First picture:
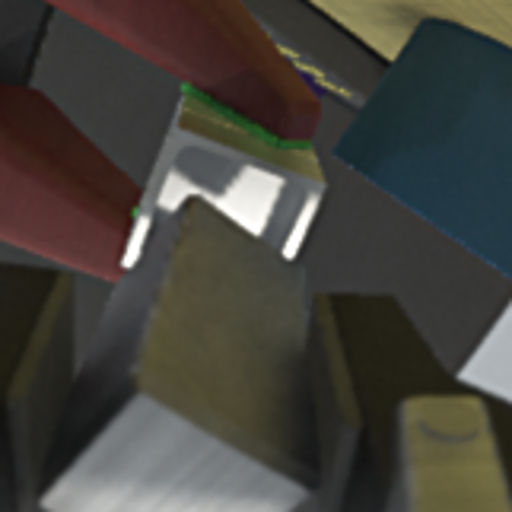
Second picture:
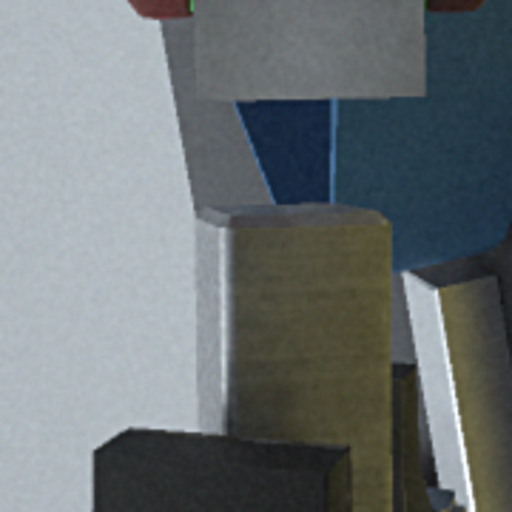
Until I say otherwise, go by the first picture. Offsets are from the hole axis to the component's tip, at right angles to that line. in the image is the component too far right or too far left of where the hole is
too far left
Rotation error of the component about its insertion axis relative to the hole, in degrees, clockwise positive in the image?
+15
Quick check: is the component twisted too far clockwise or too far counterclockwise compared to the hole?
clockwise
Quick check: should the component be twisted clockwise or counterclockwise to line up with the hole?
counterclockwise
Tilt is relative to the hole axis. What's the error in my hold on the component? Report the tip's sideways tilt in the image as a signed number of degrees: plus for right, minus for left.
3°
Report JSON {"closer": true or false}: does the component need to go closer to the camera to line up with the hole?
{"closer": true}
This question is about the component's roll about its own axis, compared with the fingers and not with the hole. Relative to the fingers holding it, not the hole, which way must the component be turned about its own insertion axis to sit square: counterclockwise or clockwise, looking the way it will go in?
Counterclockwise
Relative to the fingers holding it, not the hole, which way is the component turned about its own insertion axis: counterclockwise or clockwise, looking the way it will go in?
Clockwise
